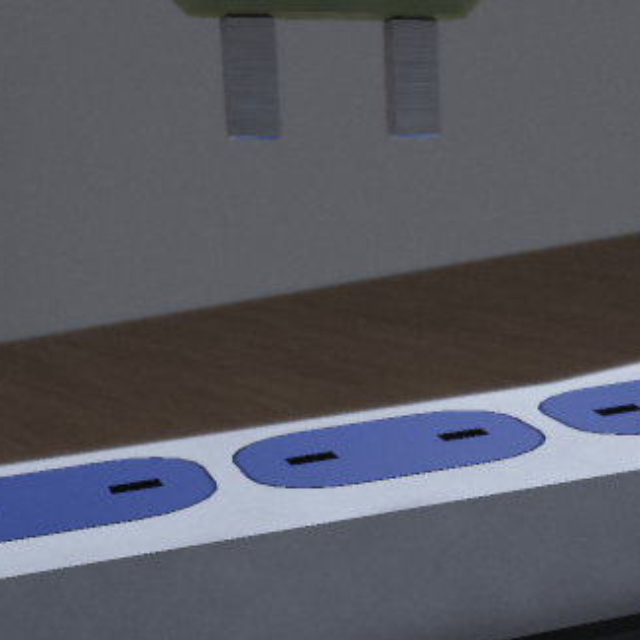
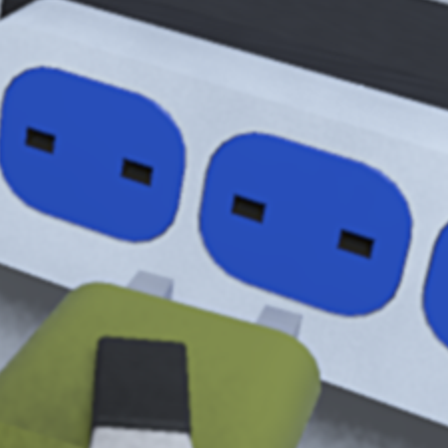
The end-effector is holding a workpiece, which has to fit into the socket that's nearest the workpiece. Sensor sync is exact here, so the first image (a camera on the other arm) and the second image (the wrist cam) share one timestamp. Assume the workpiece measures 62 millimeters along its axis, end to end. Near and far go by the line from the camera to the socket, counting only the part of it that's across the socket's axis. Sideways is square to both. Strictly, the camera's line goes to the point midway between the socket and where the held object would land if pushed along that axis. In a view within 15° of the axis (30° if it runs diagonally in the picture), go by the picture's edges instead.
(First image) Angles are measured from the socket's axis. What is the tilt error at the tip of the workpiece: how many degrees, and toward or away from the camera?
4° toward the camera

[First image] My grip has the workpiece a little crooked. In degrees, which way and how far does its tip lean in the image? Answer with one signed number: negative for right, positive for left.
4°

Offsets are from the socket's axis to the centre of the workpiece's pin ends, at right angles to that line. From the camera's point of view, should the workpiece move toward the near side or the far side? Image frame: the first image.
Toward the near side.

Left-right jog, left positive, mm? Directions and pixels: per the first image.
-3 mm
